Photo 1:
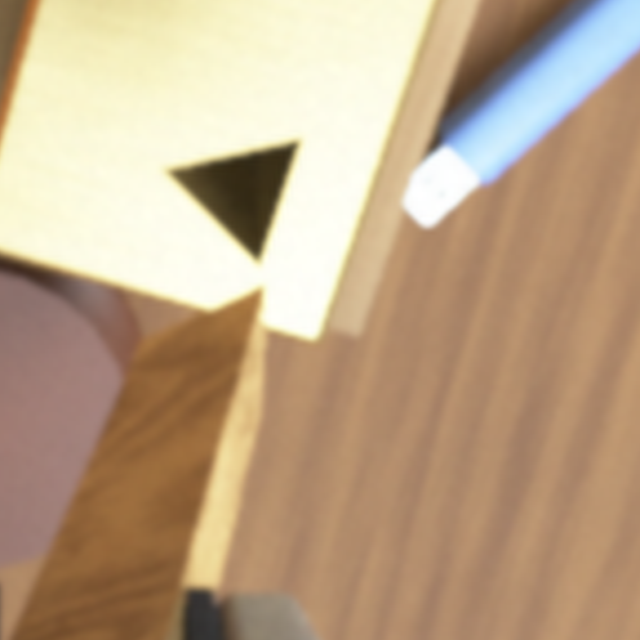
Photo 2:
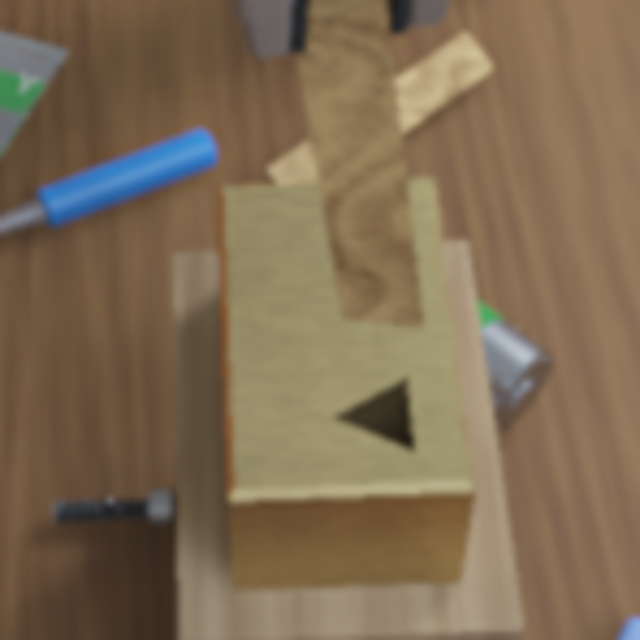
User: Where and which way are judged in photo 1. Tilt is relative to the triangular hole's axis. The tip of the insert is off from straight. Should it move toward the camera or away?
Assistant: toward
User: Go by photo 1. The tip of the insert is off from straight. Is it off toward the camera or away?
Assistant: away
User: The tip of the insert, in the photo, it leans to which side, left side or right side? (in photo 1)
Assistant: right
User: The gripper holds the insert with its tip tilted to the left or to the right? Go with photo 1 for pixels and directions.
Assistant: The tip is tilted to the right.
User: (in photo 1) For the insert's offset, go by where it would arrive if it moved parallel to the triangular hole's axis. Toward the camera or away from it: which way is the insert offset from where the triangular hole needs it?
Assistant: Away
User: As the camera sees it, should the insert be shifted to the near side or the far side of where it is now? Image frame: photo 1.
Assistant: the near side
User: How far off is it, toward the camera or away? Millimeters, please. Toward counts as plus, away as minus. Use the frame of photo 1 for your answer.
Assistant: -3 mm
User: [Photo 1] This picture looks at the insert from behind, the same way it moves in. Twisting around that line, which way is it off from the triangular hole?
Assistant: Counterclockwise.
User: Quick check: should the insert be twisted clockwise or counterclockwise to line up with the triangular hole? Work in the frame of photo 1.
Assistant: clockwise
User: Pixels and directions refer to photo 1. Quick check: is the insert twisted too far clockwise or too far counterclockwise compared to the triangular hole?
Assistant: counterclockwise
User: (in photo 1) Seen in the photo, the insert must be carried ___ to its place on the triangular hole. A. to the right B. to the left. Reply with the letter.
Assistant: A
